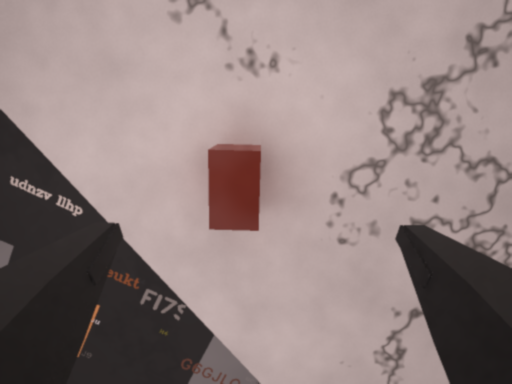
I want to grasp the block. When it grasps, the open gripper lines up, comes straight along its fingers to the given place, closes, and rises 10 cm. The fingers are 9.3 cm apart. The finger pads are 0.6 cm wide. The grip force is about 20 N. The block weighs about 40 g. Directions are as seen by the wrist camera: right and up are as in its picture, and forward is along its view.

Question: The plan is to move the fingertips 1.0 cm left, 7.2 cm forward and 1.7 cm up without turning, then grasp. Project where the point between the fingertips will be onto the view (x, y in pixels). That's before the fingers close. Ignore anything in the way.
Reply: (240, 185)

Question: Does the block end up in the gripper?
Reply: Yes
